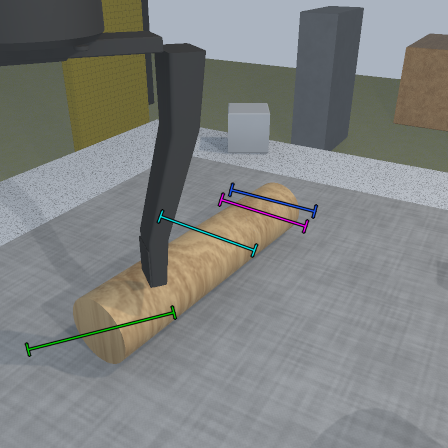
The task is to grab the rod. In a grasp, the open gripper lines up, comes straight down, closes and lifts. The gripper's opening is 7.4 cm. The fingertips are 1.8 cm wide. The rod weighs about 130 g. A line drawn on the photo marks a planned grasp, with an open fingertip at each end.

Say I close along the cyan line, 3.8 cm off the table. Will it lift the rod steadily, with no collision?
No
